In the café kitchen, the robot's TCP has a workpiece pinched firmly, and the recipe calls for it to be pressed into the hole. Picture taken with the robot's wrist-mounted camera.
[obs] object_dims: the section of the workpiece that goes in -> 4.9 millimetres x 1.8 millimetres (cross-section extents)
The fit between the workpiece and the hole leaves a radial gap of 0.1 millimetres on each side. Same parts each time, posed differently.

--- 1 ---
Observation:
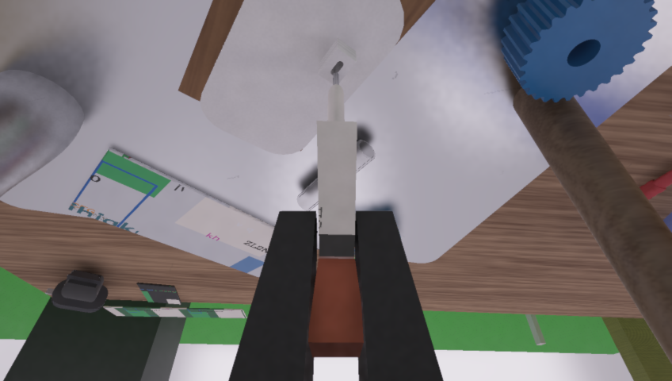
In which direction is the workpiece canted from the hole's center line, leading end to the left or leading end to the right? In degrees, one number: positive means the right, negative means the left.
0
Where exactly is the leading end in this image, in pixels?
(335, 79)
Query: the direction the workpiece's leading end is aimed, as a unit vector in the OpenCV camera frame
[0.00, -0.78, 0.62]

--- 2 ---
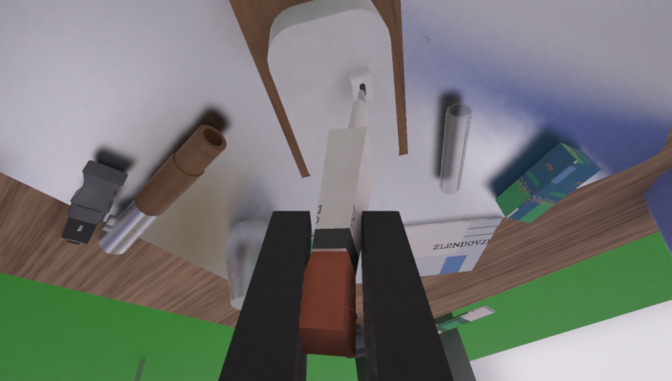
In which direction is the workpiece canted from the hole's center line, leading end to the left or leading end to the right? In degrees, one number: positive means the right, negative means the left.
13
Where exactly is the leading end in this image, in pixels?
(362, 96)
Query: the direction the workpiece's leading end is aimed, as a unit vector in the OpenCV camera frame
[0.14, -0.70, 0.70]

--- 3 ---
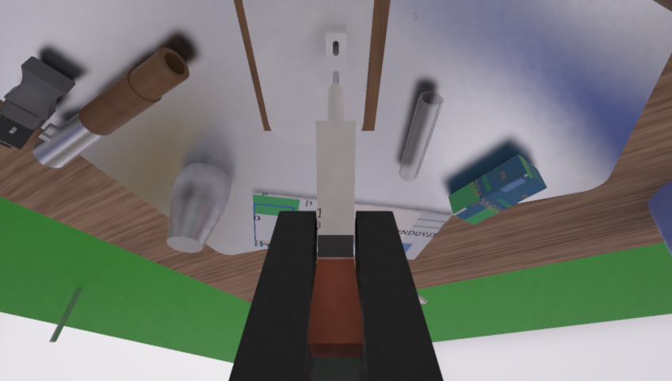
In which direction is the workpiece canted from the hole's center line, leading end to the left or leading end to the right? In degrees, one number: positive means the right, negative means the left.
0
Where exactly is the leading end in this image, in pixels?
(335, 78)
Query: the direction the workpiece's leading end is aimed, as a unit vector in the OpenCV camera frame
[0.00, -0.79, 0.61]

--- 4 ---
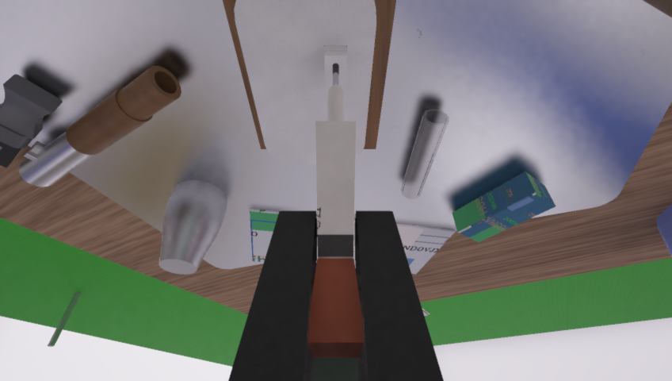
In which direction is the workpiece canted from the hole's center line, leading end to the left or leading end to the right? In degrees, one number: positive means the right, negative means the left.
0
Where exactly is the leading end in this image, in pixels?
(335, 79)
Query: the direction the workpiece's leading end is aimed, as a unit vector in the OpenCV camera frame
[0.00, -0.78, 0.62]

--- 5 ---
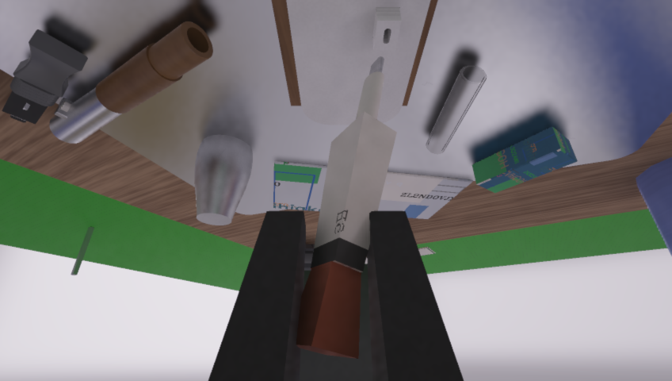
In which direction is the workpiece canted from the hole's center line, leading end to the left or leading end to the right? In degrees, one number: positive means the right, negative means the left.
10
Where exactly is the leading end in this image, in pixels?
(377, 62)
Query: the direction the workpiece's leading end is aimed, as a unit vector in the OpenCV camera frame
[0.20, -0.84, 0.51]

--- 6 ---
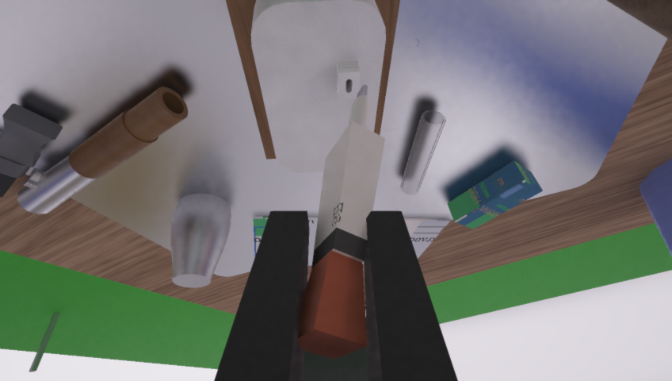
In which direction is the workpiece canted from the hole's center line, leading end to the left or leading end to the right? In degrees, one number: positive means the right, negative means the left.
12
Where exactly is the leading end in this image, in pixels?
(362, 90)
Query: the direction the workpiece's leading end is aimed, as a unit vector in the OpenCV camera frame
[0.13, -0.73, 0.67]

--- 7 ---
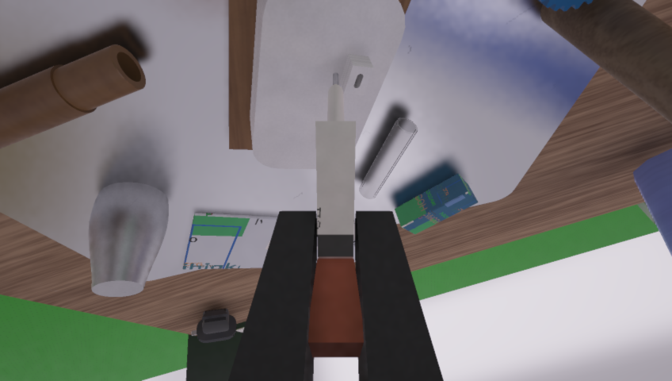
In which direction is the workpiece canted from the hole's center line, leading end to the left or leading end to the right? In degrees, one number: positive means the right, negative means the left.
10
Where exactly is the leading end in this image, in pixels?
(335, 79)
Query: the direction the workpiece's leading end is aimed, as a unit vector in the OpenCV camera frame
[0.00, -0.78, 0.62]

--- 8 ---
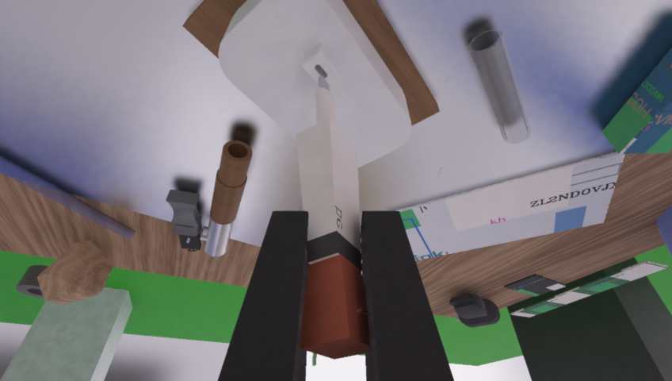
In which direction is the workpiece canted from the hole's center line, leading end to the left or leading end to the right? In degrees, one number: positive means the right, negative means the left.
-3
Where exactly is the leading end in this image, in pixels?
(323, 82)
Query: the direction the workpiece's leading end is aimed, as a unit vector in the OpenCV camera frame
[-0.06, -0.77, 0.63]
